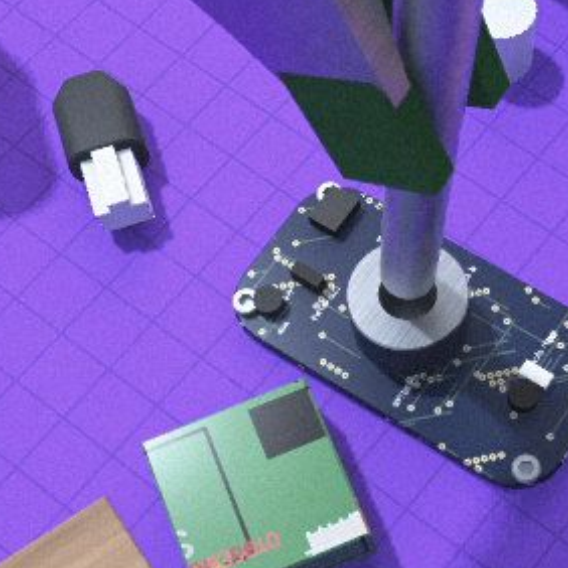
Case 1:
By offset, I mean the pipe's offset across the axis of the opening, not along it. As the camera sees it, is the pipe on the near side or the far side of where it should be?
the far side
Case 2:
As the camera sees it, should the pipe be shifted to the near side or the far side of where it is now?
the near side
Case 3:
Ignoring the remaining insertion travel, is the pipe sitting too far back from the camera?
Yes.
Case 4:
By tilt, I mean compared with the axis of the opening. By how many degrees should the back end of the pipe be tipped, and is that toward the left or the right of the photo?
5.6°, toward the left.
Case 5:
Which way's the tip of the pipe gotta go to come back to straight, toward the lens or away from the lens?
Toward
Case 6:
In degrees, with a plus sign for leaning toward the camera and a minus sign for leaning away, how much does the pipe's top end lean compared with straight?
+4.8°
